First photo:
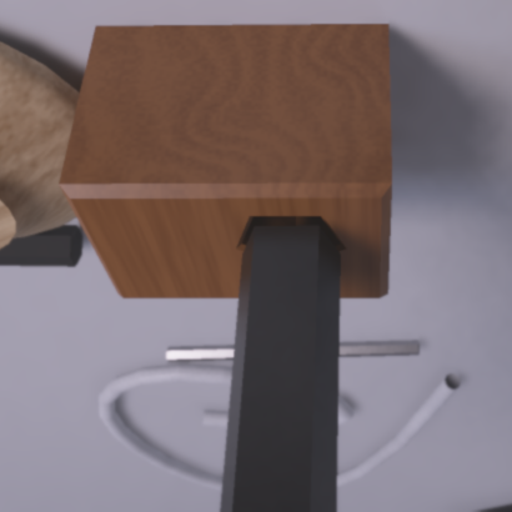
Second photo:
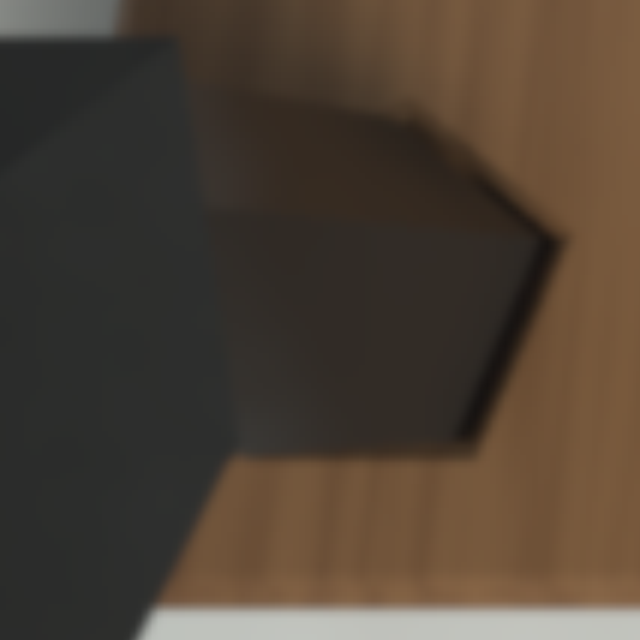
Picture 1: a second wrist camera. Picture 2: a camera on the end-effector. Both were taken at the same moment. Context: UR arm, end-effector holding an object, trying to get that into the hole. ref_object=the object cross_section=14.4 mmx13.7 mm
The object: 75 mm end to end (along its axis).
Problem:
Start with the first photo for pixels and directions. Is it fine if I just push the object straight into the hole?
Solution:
Yes. It's lined up and straight, so guide it straight in.
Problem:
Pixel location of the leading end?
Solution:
(290, 246)
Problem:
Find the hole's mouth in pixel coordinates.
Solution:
(289, 240)
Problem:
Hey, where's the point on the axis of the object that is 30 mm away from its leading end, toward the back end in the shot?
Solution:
(279, 461)
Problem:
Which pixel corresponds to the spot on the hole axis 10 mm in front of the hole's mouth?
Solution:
(286, 304)
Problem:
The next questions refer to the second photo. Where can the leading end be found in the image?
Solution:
(369, 293)
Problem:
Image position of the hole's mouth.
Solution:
(382, 293)
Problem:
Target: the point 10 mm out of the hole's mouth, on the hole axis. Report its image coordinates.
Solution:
(279, 289)
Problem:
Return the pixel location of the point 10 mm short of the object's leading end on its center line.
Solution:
(264, 289)
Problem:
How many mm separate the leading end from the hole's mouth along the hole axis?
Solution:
1 mm
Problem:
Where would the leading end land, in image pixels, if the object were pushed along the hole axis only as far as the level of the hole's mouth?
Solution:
(379, 293)
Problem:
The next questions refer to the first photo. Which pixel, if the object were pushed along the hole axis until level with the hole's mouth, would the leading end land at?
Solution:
(290, 240)
